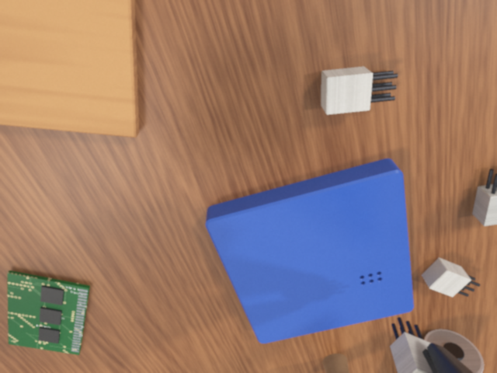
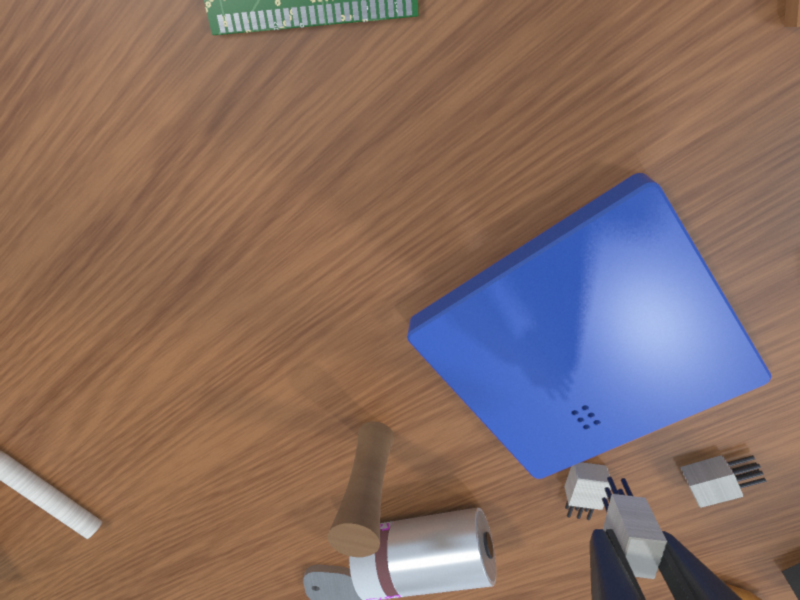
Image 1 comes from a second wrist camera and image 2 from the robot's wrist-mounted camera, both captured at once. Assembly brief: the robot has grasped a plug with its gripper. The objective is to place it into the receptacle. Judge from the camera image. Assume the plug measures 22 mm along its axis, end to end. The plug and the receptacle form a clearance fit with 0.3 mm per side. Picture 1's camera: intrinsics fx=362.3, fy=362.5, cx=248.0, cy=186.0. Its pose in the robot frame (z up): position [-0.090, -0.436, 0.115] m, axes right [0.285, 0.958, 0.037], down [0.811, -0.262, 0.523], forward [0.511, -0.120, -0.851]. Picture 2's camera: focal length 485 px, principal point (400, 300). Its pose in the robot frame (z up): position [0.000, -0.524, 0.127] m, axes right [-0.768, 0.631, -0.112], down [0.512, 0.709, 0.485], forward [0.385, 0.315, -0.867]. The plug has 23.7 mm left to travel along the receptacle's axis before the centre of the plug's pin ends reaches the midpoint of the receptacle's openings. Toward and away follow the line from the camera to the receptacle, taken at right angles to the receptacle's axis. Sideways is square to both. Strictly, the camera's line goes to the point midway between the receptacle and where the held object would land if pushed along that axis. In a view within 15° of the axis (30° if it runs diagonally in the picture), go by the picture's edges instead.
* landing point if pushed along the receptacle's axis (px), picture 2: (592, 426)
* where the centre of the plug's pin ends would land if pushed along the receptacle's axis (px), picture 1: (381, 276)
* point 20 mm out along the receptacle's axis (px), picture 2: (602, 469)
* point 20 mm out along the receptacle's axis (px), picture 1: (388, 319)
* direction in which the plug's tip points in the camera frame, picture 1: [0.09, -0.47, 0.88]
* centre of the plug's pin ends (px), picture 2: (613, 489)
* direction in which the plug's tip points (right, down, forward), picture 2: [0.11, -0.36, 0.93]
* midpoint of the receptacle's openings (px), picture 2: (585, 417)
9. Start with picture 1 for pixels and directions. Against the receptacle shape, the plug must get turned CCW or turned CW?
CCW
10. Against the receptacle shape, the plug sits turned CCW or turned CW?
CW
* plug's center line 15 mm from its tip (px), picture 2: (632, 534)
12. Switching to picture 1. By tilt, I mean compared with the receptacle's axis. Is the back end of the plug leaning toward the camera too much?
Yes
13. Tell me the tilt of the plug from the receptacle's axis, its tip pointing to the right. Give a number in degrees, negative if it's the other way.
+5
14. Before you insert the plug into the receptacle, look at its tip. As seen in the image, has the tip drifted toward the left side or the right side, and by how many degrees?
The right side, 5 degrees
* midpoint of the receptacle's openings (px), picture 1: (370, 278)
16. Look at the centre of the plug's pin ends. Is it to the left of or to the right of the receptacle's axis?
right
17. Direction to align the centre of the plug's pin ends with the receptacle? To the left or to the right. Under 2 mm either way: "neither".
left
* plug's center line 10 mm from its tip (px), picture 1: (413, 349)
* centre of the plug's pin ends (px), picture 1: (404, 325)
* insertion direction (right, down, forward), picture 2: [0.11, -0.48, 0.87]
